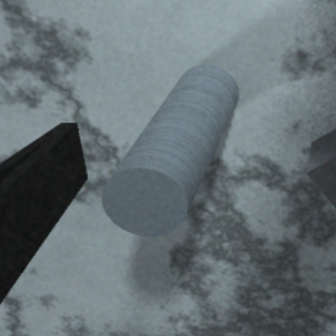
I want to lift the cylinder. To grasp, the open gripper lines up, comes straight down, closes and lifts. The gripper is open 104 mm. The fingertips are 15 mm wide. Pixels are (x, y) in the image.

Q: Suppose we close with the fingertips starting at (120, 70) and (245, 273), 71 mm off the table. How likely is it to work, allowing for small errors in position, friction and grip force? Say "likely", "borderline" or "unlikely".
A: borderline
